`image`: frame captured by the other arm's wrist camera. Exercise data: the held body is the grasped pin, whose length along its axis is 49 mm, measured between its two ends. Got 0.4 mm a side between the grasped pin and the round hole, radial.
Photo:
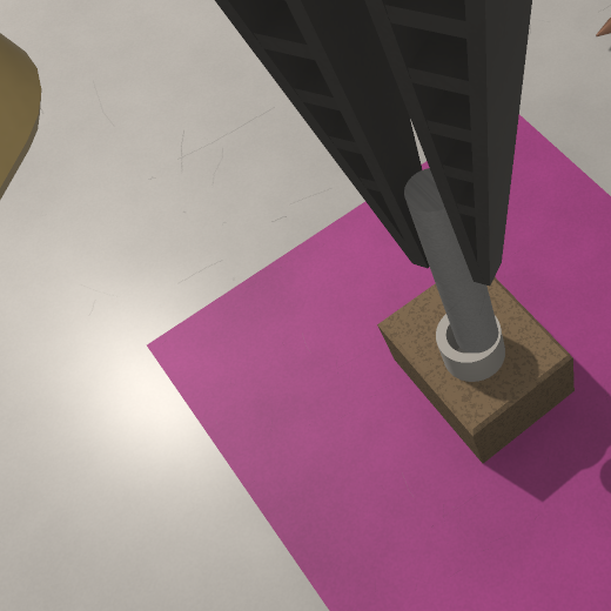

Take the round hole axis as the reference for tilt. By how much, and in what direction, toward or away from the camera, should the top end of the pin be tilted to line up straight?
3° toward the camera
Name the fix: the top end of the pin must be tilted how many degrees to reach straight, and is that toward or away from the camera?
3 degrees toward the camera
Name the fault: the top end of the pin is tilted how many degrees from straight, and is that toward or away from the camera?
3 degrees away from the camera
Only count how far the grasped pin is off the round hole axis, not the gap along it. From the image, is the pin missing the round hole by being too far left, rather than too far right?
No
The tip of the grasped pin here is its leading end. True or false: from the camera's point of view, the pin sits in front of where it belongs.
True
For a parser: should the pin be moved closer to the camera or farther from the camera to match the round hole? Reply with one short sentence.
It should be moved farther from the camera.
